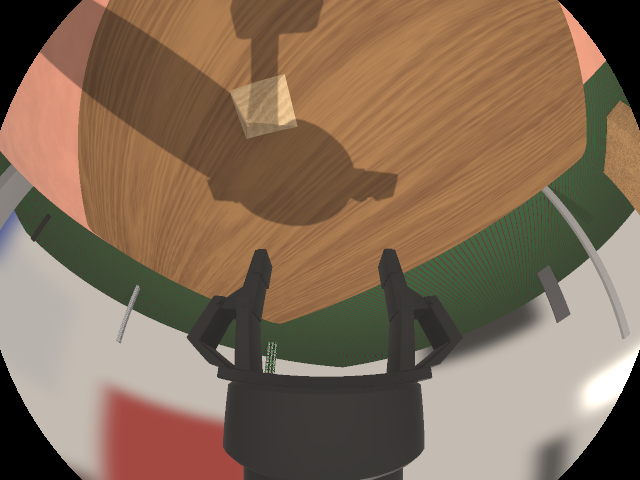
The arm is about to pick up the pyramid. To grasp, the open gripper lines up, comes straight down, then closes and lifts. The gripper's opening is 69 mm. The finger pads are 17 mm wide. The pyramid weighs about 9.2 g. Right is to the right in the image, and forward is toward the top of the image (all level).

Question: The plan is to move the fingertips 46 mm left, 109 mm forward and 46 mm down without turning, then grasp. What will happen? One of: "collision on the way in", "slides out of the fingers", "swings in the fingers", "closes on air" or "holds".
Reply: closes on air

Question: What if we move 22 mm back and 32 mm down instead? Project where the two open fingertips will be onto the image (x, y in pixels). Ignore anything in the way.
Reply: [281, 242] and [367, 241]

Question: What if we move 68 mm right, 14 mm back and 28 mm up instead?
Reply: [379, 309] and [469, 300]

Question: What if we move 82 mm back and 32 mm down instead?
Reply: [289, 281] and [357, 281]

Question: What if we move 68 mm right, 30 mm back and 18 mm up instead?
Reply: [372, 306] and [455, 298]
